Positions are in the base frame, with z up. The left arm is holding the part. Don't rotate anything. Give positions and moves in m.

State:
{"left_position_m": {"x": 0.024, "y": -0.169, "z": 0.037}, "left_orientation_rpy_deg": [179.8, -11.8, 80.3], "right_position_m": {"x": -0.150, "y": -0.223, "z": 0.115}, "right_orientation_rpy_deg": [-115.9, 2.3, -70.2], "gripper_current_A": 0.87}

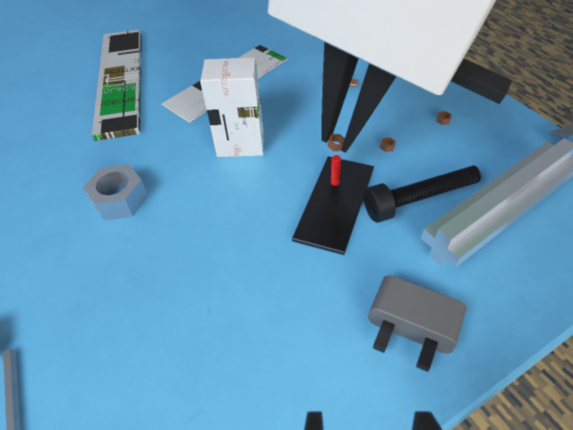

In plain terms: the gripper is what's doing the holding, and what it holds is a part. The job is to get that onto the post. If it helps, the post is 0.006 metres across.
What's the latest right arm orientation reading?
[-115.9, 2.3, -70.2]
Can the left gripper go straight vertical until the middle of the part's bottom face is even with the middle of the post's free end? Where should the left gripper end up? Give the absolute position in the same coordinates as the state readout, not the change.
{"x": 0.024, "y": -0.169, "z": 0.027}
